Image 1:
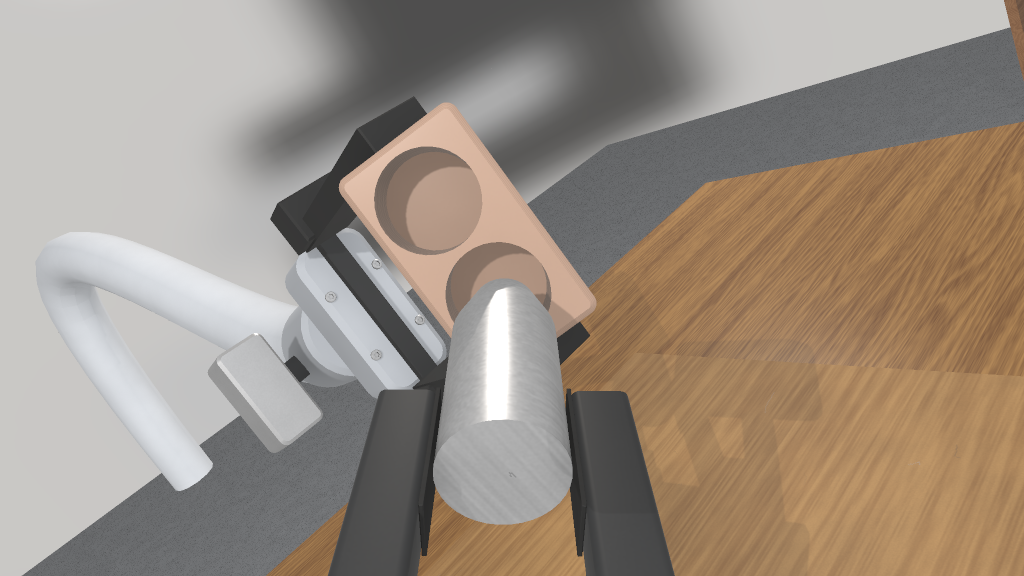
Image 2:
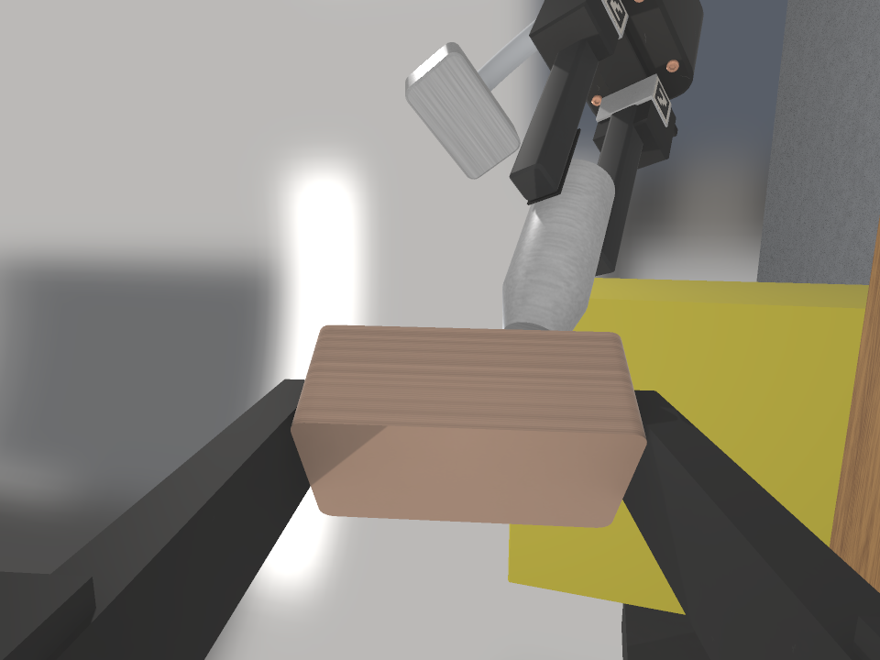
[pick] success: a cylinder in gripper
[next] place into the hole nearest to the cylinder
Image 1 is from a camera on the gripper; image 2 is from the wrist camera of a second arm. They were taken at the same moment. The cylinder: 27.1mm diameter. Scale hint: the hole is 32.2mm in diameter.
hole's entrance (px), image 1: (498, 295)
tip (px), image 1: (504, 306)
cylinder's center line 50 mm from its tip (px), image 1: (503, 420)
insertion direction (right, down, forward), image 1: [-0.02, -0.13, 0.99]
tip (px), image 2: (531, 339)
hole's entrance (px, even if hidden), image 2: (528, 375)
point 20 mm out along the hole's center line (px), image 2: (524, 325)
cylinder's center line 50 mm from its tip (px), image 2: (566, 221)
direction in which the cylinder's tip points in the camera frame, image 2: [-0.33, 0.81, -0.49]
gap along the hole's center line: 14.7 mm
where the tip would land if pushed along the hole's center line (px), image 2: (534, 377)
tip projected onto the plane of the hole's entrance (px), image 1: (504, 298)

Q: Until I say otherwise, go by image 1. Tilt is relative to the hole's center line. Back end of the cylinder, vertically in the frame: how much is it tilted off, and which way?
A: 21°, down

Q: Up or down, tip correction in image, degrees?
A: Down 21°

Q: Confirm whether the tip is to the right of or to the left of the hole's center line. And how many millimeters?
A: right, 1.7 mm

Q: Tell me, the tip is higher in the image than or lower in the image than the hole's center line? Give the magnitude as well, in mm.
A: lower, 1.1 mm

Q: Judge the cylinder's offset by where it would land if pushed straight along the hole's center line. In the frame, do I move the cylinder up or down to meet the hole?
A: up

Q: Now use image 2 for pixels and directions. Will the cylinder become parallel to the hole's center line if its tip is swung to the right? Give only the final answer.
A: yes

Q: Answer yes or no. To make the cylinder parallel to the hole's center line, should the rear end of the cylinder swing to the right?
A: no
